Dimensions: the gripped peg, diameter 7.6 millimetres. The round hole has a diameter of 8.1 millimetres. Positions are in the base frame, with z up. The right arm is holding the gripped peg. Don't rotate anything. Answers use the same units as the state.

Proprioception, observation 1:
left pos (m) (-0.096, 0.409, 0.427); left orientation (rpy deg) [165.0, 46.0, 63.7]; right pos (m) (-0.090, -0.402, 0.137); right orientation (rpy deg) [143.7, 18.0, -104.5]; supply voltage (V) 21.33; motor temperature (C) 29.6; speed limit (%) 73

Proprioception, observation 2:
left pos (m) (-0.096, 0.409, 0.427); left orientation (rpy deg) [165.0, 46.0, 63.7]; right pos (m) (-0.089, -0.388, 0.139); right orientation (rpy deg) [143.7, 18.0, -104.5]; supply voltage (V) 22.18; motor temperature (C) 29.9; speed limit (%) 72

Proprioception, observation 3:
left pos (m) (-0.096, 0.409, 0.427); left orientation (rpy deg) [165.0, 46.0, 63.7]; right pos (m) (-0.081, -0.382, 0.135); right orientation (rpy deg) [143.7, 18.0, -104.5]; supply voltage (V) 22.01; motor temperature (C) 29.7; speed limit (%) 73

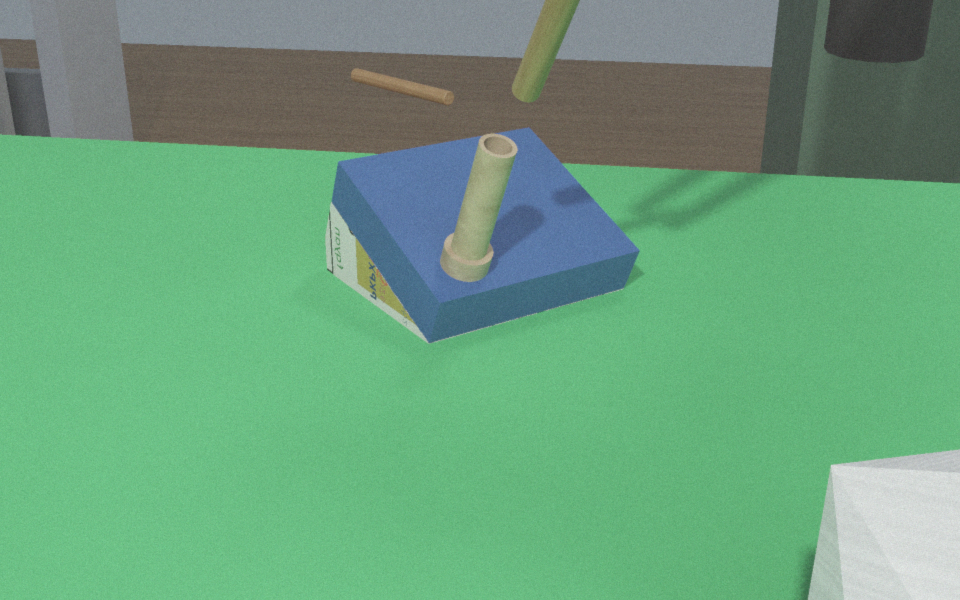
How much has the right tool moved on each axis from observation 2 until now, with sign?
(0.008, 0.006, -0.004)
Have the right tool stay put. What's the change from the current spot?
(0.000, 0.000, 0.000)
